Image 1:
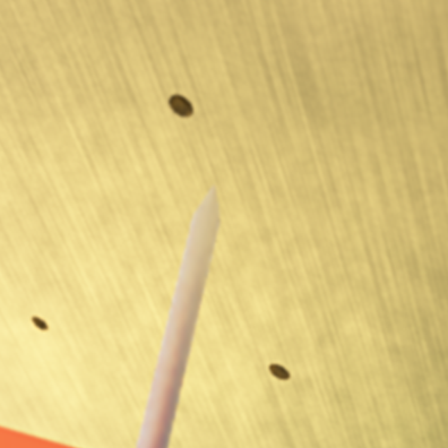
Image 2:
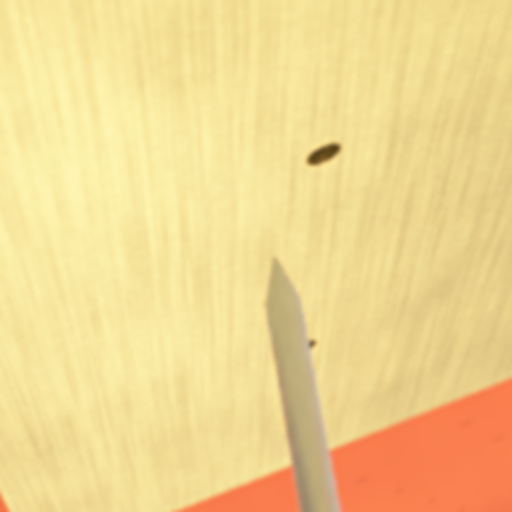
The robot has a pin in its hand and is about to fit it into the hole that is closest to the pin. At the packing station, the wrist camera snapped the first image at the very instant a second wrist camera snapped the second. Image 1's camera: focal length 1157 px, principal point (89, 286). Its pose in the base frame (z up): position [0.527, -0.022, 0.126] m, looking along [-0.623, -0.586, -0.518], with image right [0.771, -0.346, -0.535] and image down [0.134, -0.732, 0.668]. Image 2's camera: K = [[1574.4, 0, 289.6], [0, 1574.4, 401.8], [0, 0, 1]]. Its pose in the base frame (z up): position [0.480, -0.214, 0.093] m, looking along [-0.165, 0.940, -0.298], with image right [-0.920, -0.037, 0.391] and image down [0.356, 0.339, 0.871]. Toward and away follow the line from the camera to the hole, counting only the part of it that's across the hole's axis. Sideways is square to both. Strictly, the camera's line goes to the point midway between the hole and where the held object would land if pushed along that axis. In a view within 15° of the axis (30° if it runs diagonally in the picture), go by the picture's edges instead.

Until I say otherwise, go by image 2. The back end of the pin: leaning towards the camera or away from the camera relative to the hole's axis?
towards

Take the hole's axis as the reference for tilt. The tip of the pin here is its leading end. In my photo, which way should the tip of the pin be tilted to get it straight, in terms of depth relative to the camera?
Toward the camera

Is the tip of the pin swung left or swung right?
It's swung right.

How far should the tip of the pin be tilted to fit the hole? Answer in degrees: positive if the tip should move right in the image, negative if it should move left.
-11°

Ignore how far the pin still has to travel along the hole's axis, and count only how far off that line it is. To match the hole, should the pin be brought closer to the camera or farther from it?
Farther

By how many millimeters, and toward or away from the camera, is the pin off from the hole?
6 mm toward the camera.

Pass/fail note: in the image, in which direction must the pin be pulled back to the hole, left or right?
Right
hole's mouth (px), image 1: (181, 106)
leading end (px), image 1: (214, 187)
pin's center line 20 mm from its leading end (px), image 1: (178, 336)
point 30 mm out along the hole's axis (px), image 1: (41, 272)
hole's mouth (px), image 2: (323, 154)
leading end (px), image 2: (275, 258)
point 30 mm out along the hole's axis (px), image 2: (468, 455)
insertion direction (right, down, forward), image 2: [-0.39, -0.87, 0.30]
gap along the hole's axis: 9 mm
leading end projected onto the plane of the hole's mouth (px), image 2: (232, 165)
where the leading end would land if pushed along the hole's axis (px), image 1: (252, 137)

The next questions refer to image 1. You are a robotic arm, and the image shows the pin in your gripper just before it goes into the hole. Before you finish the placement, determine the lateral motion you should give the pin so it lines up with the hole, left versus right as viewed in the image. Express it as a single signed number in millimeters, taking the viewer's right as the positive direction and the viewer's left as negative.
-9 mm
